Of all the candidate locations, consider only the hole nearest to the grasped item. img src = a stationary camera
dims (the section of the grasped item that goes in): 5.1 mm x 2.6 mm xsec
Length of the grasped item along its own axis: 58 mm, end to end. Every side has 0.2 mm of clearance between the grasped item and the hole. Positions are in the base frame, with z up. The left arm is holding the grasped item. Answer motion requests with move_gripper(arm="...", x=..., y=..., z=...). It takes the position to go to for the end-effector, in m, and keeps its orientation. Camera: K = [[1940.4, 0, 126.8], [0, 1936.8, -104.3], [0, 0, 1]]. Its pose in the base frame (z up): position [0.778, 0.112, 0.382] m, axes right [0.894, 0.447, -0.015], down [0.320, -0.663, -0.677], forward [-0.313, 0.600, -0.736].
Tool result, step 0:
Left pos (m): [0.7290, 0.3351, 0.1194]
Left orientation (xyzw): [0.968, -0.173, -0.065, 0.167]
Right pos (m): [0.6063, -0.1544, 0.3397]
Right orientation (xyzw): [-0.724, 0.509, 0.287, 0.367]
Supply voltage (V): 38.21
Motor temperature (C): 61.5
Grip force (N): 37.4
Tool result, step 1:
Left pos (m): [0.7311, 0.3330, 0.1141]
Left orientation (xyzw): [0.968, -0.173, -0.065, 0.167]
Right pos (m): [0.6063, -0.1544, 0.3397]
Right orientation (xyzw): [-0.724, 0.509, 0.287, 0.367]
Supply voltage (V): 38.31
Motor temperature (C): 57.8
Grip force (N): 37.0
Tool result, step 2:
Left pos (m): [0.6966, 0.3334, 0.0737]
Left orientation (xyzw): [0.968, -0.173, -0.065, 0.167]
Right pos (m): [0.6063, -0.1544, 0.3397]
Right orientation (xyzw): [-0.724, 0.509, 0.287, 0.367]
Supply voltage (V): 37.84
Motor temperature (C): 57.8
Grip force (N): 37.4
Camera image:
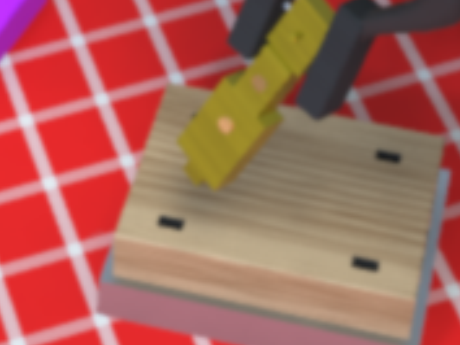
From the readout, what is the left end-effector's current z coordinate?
0.0737 m

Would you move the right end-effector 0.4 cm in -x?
move_gripper(arm="right", x=0.6023, y=-0.1544, z=0.3397)
